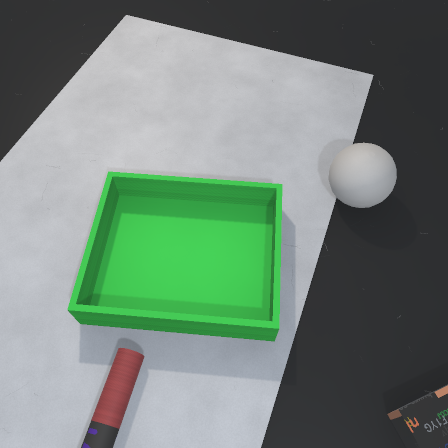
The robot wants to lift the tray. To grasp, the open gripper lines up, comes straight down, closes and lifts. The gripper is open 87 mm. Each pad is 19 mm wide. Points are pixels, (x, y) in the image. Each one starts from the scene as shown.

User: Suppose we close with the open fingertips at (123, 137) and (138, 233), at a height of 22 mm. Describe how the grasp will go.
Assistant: It's held firmly, and lifts cleanly.

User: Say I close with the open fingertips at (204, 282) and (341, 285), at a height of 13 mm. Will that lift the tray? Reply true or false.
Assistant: true

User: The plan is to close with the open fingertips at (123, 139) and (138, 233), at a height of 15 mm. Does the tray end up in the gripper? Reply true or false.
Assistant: true

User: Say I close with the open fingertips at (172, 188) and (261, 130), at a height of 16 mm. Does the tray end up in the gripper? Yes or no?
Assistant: No

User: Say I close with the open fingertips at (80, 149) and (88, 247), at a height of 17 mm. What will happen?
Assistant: A finger hits the tray on the way in.

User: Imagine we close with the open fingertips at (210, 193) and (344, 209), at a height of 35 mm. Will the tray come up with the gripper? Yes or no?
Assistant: No

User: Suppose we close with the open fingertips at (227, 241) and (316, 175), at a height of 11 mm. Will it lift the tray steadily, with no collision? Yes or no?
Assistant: No
